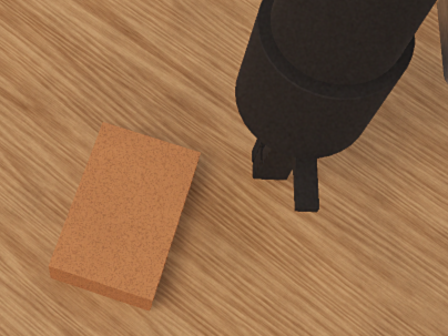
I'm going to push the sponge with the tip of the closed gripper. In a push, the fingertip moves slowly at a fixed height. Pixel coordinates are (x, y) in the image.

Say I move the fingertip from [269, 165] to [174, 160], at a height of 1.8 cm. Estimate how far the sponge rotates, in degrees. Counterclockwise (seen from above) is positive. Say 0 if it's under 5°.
17

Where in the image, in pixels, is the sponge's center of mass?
[125, 215]

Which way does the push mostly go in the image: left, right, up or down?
left
